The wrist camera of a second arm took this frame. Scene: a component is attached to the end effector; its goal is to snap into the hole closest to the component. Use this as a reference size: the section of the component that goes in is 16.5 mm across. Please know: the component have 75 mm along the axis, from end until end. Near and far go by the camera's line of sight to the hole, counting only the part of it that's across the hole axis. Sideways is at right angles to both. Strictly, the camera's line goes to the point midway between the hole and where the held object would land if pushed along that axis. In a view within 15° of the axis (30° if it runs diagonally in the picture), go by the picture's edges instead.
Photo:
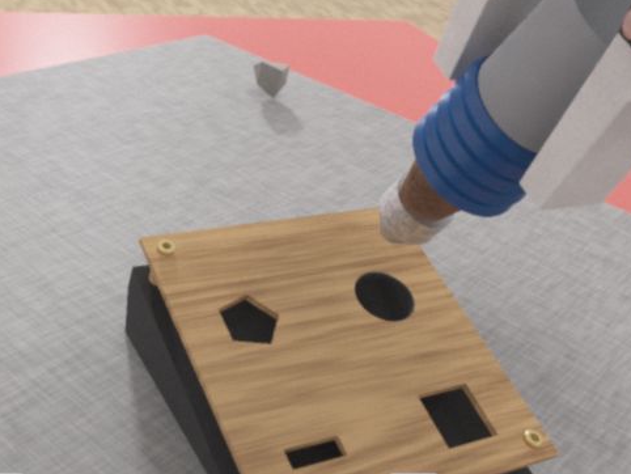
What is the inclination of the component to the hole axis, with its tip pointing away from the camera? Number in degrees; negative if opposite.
6
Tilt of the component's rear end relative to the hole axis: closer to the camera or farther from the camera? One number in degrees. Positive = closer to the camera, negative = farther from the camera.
6
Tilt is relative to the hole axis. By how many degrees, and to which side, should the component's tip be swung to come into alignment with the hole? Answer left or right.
13 degrees, right
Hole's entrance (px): (384, 296)
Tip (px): (391, 231)
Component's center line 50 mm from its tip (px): (528, 104)
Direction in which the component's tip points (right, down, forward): [-0.36, 0.37, 0.86]
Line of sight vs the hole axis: 48°
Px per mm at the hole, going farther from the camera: 2.4
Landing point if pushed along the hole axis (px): (360, 283)
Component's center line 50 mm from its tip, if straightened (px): (490, 63)
